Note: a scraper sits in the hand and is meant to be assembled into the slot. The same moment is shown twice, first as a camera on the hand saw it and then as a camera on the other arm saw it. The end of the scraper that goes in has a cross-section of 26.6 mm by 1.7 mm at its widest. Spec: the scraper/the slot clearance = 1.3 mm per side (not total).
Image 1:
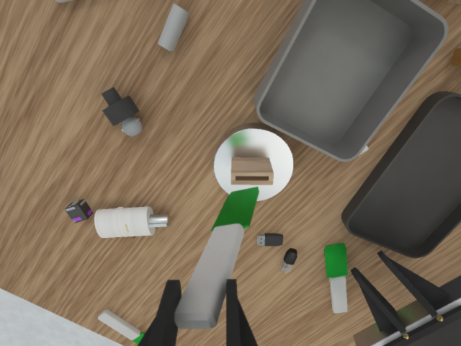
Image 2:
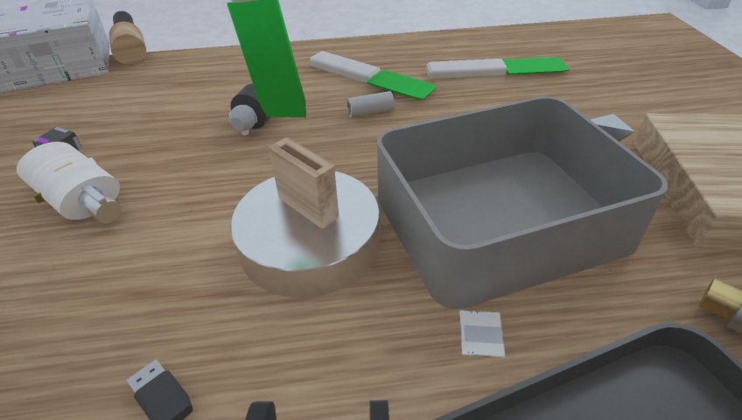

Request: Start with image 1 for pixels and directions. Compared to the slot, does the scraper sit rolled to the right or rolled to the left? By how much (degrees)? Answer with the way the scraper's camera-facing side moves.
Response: Left, 19 degrees
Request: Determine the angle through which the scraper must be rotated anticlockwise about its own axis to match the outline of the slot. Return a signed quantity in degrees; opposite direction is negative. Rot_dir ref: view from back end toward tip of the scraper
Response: -19
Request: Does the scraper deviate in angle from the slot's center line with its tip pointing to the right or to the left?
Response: Right
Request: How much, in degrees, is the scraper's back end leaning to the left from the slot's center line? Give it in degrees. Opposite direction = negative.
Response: 12
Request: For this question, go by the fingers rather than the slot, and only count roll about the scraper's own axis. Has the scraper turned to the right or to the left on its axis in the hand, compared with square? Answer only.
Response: Left
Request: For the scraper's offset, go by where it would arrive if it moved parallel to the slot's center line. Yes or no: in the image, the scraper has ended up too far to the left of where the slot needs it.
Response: Yes
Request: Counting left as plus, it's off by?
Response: 6.9 mm
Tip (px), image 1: (244, 189)
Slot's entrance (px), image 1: (252, 178)
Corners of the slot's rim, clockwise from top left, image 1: (235, 176), (268, 176), (268, 180), (235, 180)
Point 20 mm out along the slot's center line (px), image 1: (253, 189)
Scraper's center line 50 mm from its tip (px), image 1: (230, 225)
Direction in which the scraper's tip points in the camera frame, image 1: [0.23, -0.42, 0.88]
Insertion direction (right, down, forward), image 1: [0.02, -0.43, 0.90]
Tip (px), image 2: (286, 116)
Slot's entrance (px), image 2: (300, 156)
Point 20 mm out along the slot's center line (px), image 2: (295, 121)
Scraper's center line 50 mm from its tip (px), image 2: (254, 9)
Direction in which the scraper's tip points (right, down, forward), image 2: [0.18, 0.82, 0.55]
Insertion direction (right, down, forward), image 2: [0.03, 0.74, 0.67]
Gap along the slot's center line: 19.9 mm
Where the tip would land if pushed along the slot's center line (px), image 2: (291, 150)
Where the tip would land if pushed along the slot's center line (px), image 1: (244, 178)
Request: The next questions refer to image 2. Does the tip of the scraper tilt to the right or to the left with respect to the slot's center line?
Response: Right
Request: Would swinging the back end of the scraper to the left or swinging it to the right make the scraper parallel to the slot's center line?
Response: Right
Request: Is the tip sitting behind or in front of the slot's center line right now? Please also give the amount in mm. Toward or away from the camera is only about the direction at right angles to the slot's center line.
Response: Behind, 5.7 mm
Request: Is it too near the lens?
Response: No
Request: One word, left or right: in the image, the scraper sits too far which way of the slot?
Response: left
